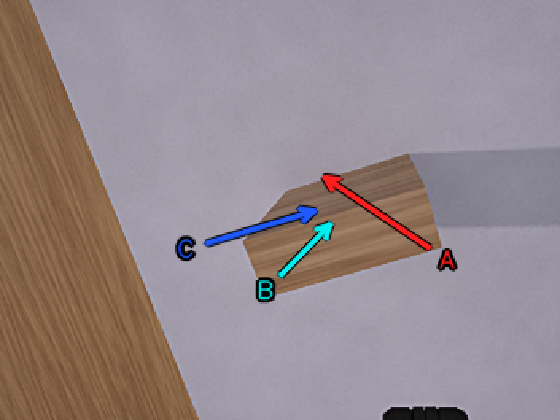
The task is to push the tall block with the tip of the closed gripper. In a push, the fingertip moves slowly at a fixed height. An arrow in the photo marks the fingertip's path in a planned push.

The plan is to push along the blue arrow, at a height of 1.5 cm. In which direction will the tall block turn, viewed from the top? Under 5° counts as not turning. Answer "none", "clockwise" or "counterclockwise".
none

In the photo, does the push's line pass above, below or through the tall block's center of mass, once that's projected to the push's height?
Through it

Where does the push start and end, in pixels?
From [207, 243] to [313, 211]
